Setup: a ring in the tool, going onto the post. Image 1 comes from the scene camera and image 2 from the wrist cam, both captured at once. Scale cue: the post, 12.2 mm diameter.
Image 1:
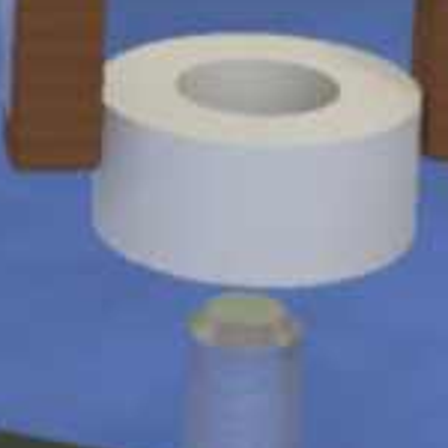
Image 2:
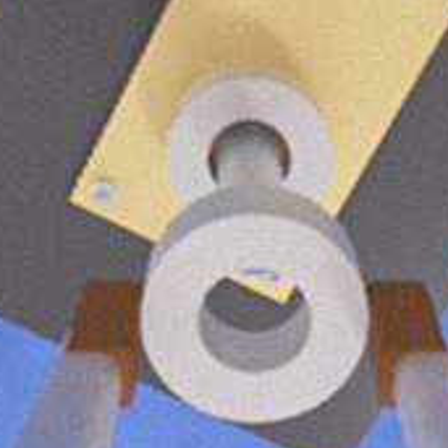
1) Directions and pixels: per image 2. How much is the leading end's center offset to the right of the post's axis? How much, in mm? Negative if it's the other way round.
-0.2

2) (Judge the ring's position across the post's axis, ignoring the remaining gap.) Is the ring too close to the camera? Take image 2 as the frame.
No.

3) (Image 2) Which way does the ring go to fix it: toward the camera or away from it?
Toward the camera, 2.2 mm.

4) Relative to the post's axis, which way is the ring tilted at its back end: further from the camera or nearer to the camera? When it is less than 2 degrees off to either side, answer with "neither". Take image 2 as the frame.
neither
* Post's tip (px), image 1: [245, 308]
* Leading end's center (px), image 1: [252, 223]
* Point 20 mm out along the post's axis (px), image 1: [253, 131]
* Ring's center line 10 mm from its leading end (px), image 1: [256, 133]
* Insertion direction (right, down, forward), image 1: [-0.02, 0.97, 0.26]
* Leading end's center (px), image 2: [253, 283]
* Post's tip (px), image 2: [253, 246]
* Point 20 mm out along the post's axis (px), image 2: [255, 293]
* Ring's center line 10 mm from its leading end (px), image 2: [254, 308]
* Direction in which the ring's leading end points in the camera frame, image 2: [0.00, -0.37, 0.93]
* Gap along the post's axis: 10.6 mm
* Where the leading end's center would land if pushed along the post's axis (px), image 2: [252, 259]
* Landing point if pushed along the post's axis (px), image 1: [248, 317]
